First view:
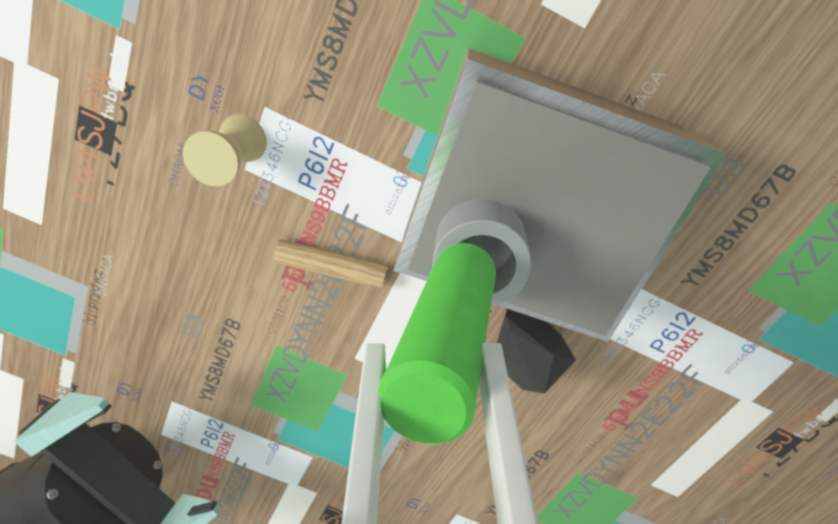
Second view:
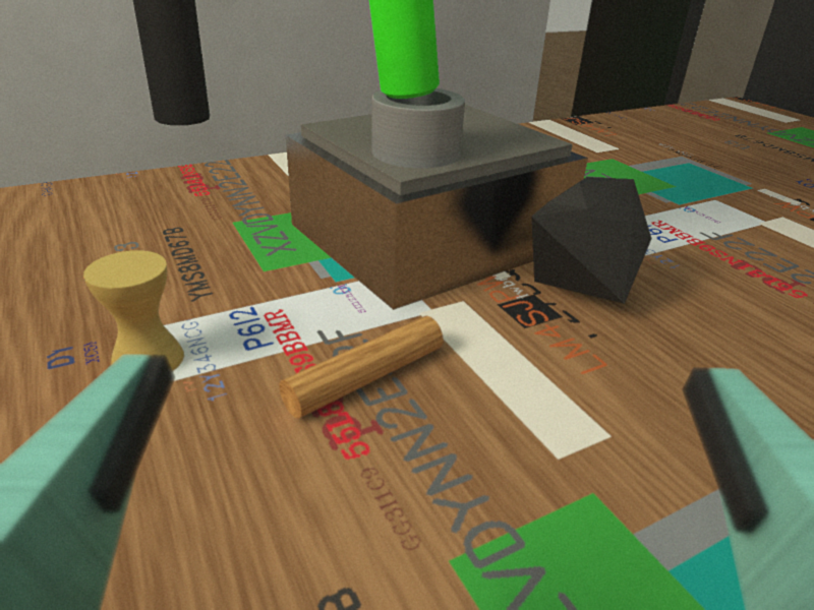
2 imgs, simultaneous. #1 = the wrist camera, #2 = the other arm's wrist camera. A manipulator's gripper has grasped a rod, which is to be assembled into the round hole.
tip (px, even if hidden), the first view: (465, 270)
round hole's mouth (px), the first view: (481, 266)
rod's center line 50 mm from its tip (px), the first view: (446, 331)
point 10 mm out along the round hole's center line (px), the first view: (482, 278)
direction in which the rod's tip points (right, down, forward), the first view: [0.19, -0.36, 0.91]
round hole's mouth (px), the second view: (418, 97)
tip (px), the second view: (410, 91)
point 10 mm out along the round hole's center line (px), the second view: (419, 72)
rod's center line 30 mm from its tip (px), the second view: (402, 11)
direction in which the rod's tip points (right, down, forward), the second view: [0.10, 0.82, 0.56]
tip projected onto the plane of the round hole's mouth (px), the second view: (410, 100)
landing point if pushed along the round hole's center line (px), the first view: (465, 266)
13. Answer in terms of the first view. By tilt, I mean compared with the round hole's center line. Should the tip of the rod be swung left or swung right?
It should be swung left.
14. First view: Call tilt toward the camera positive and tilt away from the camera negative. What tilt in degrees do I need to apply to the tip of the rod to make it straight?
+6°
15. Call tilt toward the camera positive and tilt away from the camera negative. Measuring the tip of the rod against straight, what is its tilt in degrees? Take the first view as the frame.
-6°
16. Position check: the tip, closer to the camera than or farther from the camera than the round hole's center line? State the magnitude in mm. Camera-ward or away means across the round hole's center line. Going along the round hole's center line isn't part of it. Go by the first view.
0.0 mm
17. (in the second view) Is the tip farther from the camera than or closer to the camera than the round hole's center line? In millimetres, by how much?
closer, 5.6 mm
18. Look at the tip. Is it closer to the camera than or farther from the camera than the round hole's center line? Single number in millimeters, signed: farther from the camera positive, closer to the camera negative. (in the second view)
-5.6
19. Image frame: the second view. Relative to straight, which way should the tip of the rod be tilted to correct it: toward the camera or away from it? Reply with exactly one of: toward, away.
toward
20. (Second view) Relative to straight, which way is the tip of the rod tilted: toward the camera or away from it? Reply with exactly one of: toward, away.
away
